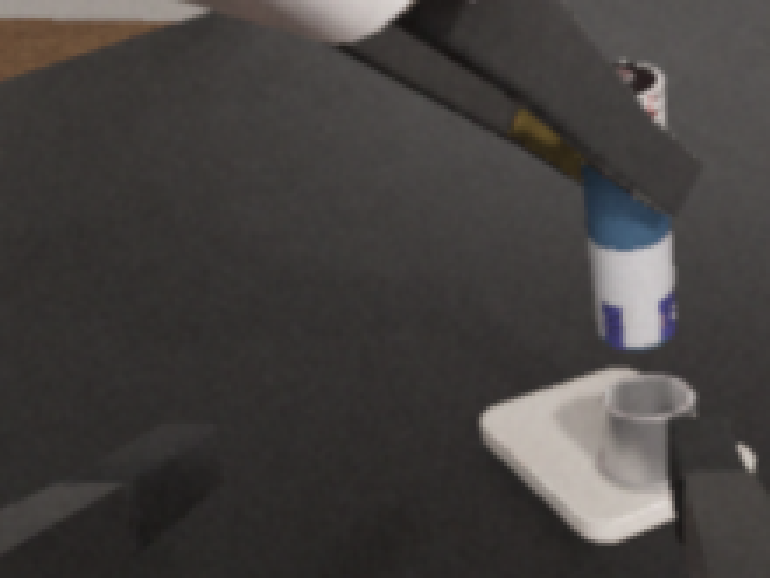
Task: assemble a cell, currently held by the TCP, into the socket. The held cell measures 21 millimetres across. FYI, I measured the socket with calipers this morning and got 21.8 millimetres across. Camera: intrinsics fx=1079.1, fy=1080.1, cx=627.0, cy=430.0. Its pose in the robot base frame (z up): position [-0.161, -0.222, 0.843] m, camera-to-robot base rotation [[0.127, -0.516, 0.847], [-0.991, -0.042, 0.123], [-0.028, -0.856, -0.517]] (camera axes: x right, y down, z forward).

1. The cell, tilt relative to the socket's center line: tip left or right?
Right
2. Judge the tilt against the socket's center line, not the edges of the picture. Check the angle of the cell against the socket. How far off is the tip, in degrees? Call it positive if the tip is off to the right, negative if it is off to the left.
+2°
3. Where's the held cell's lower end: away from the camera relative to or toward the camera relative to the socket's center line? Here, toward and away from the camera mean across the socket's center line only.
Away
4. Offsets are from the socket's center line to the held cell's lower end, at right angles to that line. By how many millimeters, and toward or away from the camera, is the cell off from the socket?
3.9 mm away from the camera.
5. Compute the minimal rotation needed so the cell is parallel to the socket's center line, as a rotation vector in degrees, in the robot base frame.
[1, 11, 0]
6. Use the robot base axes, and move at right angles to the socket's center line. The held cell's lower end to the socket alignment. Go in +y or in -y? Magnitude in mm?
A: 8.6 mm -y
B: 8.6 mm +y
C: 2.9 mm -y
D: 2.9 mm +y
C
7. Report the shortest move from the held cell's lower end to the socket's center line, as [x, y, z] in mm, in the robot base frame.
[-3.5, -2.9, 0.0]
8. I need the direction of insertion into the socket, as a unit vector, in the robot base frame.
[0.00, 0.00, -1.00]
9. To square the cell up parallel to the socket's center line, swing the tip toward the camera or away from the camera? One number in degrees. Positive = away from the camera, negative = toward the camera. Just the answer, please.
-11
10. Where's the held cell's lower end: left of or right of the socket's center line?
Left
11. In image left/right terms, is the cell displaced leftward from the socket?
Yes
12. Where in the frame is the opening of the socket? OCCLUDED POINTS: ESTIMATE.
(647, 395)
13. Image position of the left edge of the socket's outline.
(608, 396)
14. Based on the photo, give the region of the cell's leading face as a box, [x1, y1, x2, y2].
[598, 304, 675, 351]
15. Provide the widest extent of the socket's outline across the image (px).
78 px
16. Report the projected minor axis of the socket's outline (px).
38 px
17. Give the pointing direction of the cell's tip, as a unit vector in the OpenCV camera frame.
[0.07, 0.74, 0.67]
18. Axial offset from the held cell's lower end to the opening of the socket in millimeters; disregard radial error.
19.0 mm
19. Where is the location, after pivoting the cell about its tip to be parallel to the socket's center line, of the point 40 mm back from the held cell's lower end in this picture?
(633, 183)
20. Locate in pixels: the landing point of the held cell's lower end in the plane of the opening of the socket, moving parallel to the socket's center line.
(638, 389)
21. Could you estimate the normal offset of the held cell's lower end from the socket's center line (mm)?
4.6 mm
